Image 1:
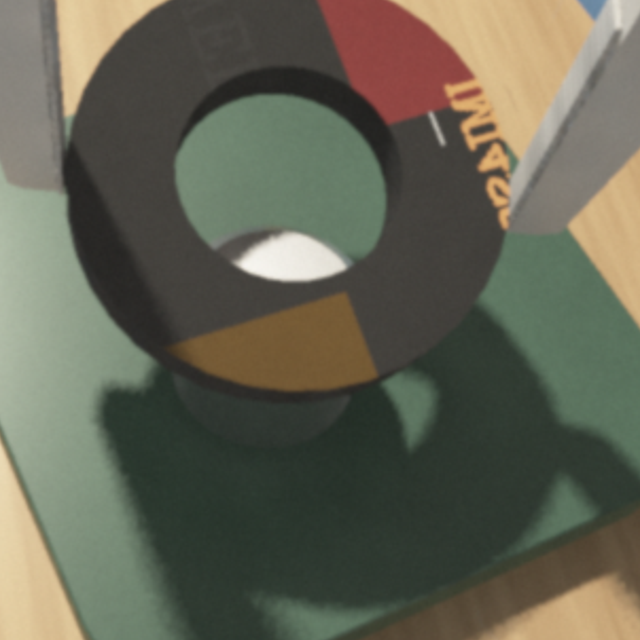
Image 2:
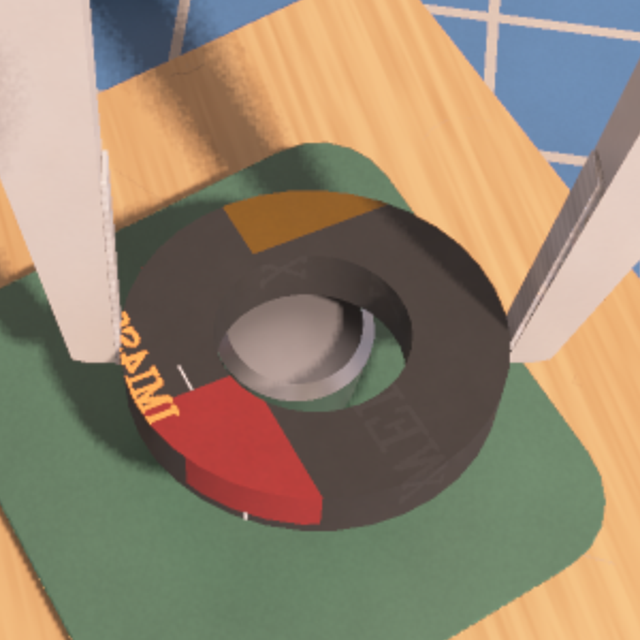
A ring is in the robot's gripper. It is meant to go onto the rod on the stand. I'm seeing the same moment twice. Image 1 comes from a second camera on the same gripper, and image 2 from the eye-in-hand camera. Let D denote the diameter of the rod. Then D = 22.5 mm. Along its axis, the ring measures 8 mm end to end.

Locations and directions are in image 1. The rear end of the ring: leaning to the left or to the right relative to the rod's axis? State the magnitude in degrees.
5 deg right
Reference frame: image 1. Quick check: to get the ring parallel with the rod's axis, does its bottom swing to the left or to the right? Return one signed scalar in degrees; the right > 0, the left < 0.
+5
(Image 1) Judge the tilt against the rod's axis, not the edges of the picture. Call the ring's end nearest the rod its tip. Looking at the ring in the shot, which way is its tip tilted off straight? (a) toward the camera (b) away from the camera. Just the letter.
b
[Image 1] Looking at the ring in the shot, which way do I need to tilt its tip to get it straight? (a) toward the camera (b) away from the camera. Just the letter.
a
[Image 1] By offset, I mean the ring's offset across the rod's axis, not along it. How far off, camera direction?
10 mm too far from the camera.
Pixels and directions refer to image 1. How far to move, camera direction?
10 mm toward the camera.
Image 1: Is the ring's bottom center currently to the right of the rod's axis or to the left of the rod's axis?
Left
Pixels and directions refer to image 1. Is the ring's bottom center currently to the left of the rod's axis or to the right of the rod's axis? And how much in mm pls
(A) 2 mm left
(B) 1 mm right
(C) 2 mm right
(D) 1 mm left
A
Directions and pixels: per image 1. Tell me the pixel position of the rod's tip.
(275, 301)
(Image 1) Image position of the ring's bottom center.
(278, 194)
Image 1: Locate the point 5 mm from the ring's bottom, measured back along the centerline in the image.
(285, 179)
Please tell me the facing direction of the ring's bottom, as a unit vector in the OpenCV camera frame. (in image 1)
[-0.04, 0.29, 0.95]
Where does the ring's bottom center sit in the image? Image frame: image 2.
(309, 367)
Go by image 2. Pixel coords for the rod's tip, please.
(294, 319)
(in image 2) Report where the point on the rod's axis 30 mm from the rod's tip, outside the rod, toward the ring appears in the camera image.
(323, 208)
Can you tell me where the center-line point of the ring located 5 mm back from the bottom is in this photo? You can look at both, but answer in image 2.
(311, 343)
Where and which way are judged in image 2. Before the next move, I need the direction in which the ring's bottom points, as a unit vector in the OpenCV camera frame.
[0.05, 0.58, 0.81]
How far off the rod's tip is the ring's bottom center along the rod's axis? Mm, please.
7 mm
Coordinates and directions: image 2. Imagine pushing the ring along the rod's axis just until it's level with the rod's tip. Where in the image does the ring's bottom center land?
(303, 387)
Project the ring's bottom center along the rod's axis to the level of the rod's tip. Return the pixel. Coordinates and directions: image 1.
(272, 226)
